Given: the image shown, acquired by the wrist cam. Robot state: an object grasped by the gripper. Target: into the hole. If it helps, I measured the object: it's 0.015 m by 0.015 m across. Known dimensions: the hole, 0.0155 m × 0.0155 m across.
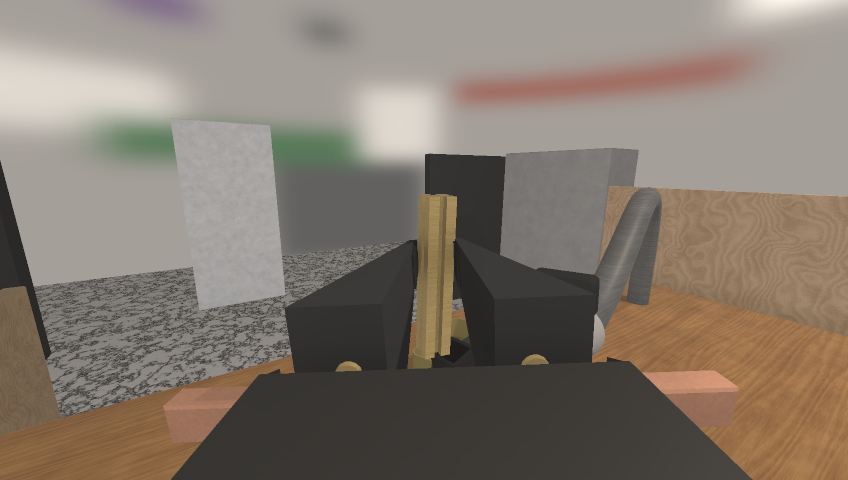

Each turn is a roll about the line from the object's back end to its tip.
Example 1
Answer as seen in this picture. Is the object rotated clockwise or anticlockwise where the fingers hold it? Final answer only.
anticlockwise
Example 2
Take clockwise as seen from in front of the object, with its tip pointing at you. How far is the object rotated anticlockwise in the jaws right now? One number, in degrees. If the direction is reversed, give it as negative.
-22
